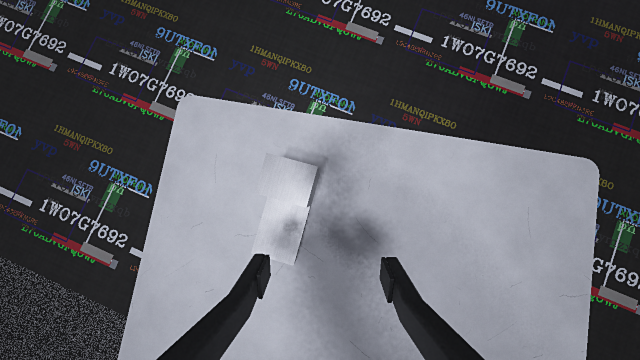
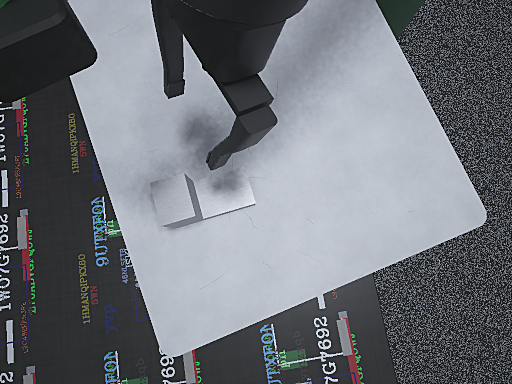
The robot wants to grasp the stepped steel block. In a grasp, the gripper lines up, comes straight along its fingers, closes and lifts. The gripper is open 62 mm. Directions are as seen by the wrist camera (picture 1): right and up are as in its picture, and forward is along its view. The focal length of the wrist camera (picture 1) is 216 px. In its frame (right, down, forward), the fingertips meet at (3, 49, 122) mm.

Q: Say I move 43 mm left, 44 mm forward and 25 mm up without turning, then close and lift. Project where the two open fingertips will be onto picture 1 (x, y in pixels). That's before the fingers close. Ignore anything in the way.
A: (227, 209) and (307, 211)

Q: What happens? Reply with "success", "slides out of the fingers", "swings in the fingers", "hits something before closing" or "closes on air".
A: closes on air

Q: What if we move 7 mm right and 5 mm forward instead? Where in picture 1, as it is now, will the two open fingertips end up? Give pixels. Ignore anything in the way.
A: (284, 261) and (389, 264)

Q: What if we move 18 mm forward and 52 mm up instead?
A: (276, 174) and (372, 175)

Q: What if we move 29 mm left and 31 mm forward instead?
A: (239, 247) and (327, 250)

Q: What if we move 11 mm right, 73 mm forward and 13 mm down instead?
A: (301, 246) and (370, 248)
